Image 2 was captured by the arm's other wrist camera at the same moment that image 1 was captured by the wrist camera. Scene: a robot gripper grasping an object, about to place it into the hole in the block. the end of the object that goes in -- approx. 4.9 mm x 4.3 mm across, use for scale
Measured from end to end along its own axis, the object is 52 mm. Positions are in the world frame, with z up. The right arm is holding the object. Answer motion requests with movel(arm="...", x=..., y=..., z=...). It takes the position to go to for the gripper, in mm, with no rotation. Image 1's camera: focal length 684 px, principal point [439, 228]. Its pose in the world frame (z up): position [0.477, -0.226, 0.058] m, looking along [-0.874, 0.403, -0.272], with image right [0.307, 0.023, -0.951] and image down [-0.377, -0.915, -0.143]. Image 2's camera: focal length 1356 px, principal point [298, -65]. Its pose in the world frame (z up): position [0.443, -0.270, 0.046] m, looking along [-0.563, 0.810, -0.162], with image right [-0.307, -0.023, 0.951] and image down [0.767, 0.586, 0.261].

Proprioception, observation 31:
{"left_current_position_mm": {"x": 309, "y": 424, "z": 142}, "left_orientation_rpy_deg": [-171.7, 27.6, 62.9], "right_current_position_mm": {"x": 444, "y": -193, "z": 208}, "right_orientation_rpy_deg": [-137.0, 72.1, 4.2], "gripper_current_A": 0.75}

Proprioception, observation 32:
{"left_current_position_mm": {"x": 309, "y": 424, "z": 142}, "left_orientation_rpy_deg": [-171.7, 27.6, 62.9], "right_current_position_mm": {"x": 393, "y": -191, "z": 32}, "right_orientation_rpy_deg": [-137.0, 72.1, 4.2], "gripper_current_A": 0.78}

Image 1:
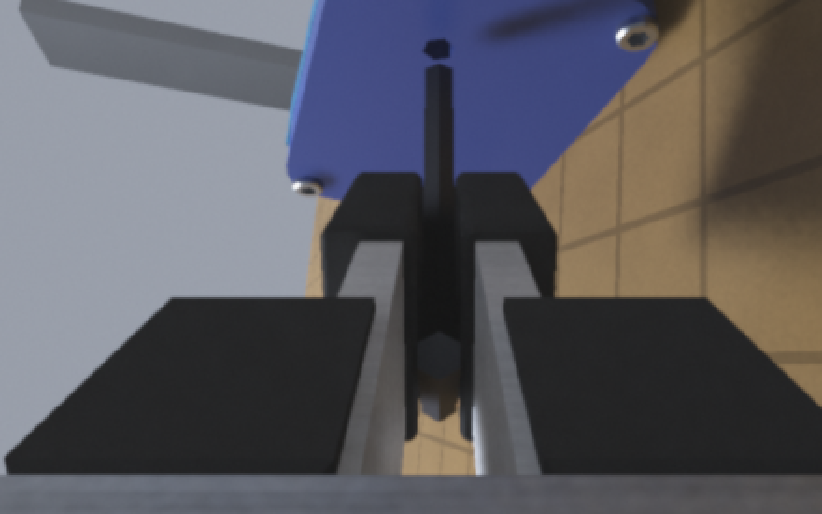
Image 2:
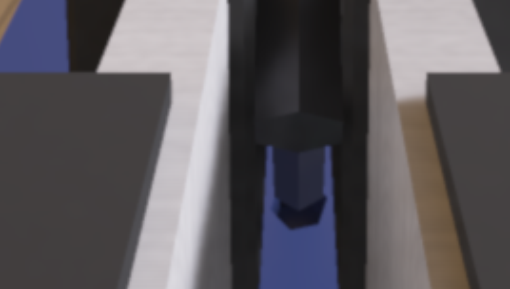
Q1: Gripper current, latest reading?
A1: 0.78 A
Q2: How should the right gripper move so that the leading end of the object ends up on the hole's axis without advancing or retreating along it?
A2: movel(arm="right", x=393, y=-191, z=32)
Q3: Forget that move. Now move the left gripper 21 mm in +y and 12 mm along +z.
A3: movel(arm="left", x=309, y=445, z=154)
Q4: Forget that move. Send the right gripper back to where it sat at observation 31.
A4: movel(arm="right", x=444, y=-193, z=208)
